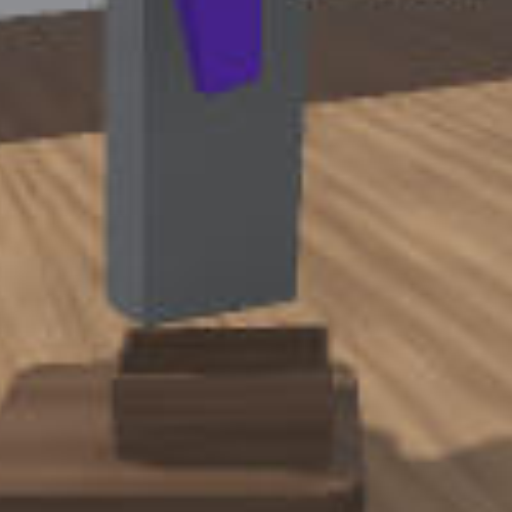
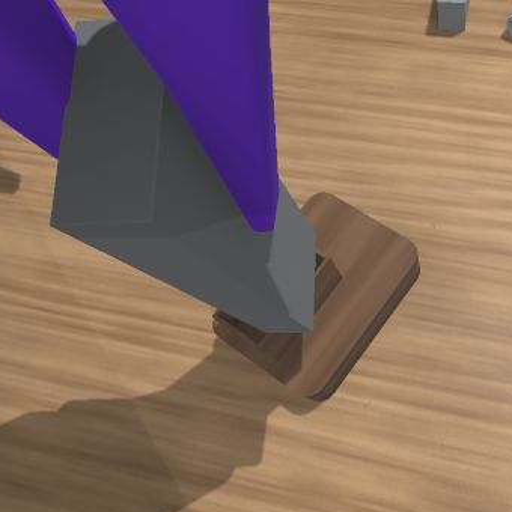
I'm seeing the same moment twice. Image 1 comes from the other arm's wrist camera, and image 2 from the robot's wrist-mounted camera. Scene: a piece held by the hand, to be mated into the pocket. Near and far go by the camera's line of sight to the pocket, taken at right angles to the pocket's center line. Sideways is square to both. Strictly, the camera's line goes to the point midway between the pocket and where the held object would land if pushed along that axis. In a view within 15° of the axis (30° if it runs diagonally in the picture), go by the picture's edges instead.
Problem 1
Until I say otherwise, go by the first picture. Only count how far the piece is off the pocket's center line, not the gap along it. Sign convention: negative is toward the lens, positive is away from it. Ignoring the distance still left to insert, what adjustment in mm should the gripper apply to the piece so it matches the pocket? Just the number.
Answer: -8.8
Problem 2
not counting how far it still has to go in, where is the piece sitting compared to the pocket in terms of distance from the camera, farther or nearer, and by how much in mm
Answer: farther, 8.8 mm
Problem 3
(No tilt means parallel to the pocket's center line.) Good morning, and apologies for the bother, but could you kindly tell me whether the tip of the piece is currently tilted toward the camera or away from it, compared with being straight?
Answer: Toward
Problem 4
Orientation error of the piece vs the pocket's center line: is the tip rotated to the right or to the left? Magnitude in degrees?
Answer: Left, 4.0°
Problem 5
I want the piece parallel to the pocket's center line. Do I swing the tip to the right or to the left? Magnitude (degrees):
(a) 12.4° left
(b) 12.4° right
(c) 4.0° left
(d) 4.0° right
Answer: d
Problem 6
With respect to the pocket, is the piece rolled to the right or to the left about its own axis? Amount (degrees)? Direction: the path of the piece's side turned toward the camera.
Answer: Right, 34.7°
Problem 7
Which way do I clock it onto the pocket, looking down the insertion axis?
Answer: Clockwise
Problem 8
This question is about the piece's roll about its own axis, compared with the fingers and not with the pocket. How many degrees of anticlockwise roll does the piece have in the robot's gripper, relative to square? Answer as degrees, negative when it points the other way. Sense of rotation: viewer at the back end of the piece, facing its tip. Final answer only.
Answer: 0.4
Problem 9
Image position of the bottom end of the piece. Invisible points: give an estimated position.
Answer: (202, 302)
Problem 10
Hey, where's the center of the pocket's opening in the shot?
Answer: (223, 350)
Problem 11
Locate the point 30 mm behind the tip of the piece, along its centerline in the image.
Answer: (205, 140)
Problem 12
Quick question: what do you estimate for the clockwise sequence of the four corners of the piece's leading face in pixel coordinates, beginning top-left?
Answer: (106, 304), (254, 279), (296, 301), (142, 329)
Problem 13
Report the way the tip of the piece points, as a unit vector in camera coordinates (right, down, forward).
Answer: [-0.02, 0.96, 0.29]
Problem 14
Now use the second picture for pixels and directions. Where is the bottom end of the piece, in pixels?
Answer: (292, 282)
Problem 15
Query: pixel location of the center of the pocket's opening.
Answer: (271, 286)
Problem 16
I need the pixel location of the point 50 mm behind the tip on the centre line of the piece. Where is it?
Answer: (195, 194)
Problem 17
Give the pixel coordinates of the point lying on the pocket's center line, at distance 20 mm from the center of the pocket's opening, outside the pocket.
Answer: (240, 257)
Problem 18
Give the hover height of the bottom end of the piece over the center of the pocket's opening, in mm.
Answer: 5.7 mm
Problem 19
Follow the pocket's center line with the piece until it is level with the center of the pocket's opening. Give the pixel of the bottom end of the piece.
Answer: (298, 290)
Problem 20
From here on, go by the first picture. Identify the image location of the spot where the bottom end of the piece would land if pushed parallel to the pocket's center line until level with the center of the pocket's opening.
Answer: (203, 331)
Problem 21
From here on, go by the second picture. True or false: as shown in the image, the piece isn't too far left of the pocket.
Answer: True
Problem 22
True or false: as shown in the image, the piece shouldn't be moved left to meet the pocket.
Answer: False
